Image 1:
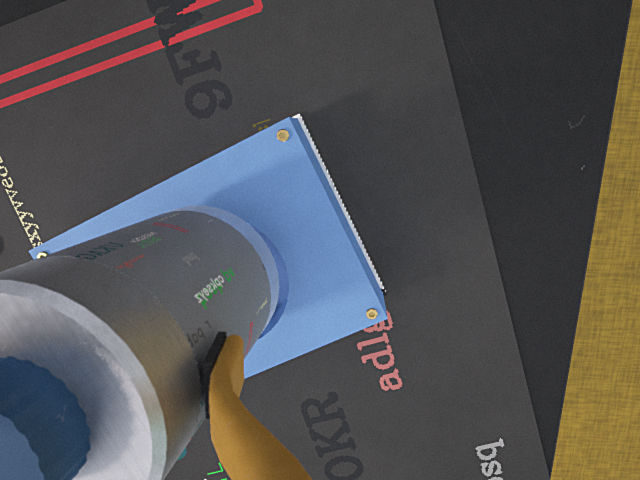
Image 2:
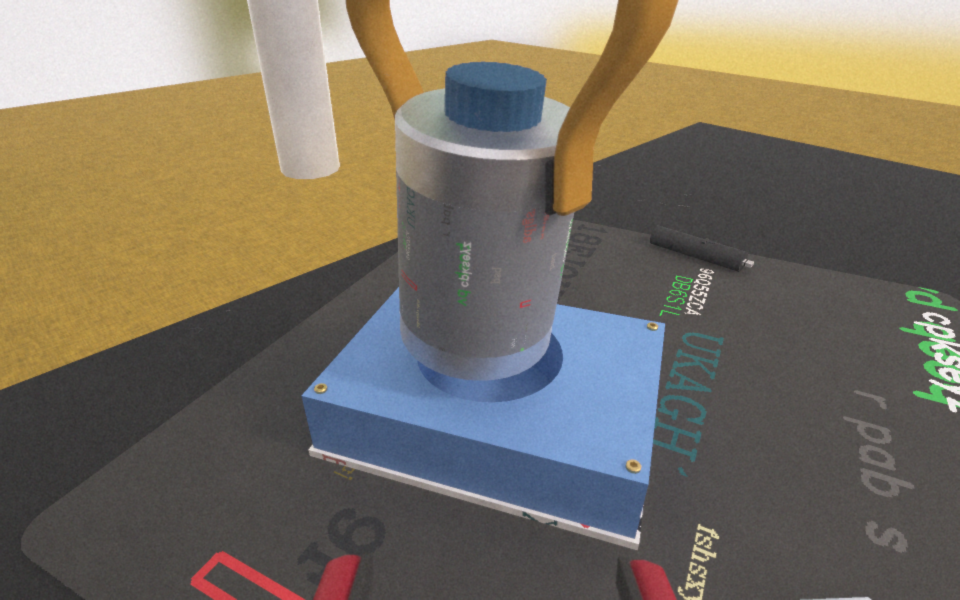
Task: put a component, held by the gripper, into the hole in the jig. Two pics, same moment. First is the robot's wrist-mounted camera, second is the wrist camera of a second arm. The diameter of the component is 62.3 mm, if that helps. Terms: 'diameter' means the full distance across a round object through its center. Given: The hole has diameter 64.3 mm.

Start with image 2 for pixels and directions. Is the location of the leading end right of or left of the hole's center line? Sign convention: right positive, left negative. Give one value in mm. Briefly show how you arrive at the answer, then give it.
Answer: Leading end at (475, 330), hole at (489, 351)
Gap along the axis ≈ 15.5 mm
Pushed straight in, it lands at (475, 359)
Its miss has a component of 14.3 px left
Scale that way ≈ 2.29 px/mm
Offset = 14.3 / 2.29 = 6.2 mm
Answer: -6.2

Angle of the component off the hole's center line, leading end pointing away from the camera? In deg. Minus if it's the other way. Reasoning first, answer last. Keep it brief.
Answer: Leading end at (475, 330)
50 mm back along its center line: (483, 225)
If it were straight, that would be at (474, 220)
The difference has a component of 4.5 px towards the camera
At about 1.15 px/mm, that's 4.5 / 1.15 = 3.9 mm
Its tail end leans asin(3.9 / 50) = 4° that way, so its leading end points away from the camera
Answer: 4

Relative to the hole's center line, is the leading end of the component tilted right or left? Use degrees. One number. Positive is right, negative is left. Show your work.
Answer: Leading end at (475, 330)
50 mm back along its center line: (483, 225)
If it were straight, that would be at (474, 220)
The difference has a component of 9.6 px right
At about 2.73 px/mm, that's 9.6 / 2.73 = 3.5 mm
Its tail end leans asin(3.5 / 50) = 4° that way, so its leading end points left
Answer: -4

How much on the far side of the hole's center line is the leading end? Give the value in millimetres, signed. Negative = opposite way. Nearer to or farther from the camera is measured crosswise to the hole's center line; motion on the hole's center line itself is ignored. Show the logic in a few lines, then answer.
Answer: Image 2: leading end at (475, 330), hole at (489, 351)
Image 1: leading end at (207, 278), hole at (218, 284)
Let g be the gap along the axis, d the offset away from image 2's camera, and s the offset to the right in image 2
s ≈ -6.2 mm
In image 2 it looks 8.8 mm out along the axis: 0.79 g + 0.61 d + 0.01 s = 8.8
In image 1 it looks -4.9 mm across the axis (right is positive): 1.0 d - 0.09 s = -4.9
Solving: g = 15.4 mm, d = -5.5 mm
Answer: -5.5
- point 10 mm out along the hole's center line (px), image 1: (211, 292)
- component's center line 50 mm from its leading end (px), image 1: (136, 334)
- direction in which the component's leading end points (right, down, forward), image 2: [-0.07, 0.80, 0.60]
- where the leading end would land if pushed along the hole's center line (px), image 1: (218, 266)

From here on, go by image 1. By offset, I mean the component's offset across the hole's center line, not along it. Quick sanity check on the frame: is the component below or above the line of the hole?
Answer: Above

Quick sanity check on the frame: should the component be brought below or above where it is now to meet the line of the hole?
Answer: Below

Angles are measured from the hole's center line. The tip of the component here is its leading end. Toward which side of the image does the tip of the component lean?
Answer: Right

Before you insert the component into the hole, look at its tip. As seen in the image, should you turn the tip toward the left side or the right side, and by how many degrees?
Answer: The left side, 6 degrees
